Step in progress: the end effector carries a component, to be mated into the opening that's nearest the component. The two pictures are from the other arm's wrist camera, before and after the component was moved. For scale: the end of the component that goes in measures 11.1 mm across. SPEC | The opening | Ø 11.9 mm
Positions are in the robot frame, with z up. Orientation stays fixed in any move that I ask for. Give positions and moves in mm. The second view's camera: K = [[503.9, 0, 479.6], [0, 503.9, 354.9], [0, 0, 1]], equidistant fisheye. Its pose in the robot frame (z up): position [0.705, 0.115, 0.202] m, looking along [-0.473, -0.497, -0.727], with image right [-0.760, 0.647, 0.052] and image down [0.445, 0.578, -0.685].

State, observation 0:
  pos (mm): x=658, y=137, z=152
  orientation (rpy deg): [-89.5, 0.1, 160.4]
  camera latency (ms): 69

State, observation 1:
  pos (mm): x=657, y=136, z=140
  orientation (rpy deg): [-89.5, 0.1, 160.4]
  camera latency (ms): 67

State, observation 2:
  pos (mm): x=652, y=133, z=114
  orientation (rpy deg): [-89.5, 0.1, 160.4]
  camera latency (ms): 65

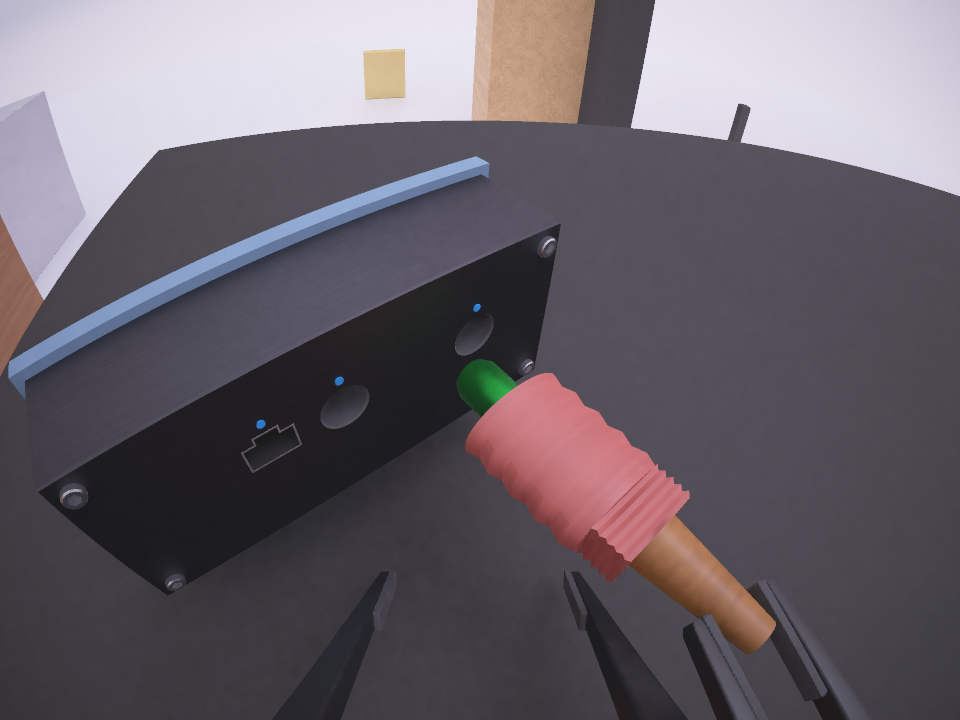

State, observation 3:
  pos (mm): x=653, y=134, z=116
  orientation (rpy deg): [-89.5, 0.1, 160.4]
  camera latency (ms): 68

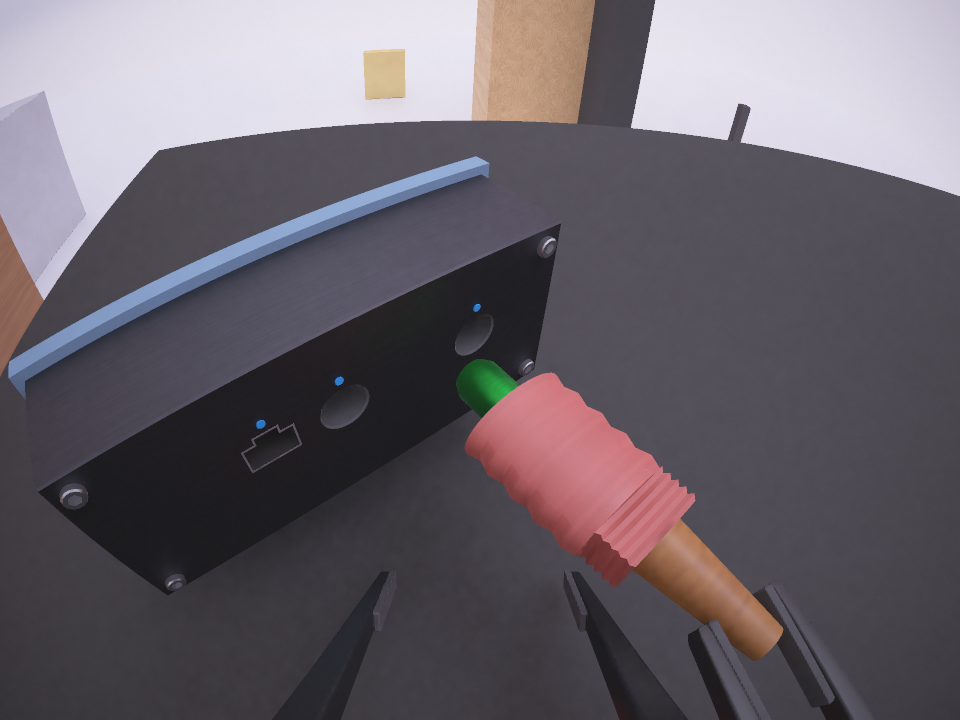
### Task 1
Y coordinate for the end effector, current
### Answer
134 mm
